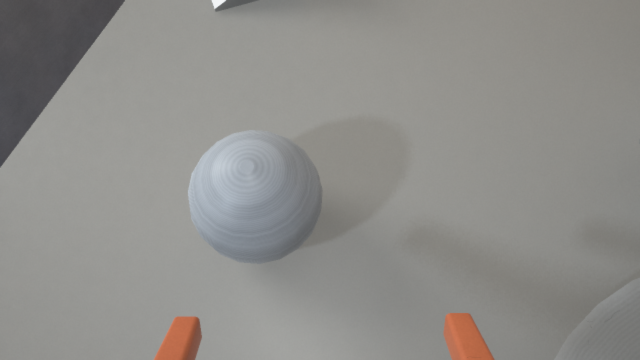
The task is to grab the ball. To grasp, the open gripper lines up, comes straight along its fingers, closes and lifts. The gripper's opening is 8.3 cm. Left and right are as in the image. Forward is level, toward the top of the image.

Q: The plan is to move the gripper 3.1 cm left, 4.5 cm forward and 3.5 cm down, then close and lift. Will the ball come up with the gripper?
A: No.
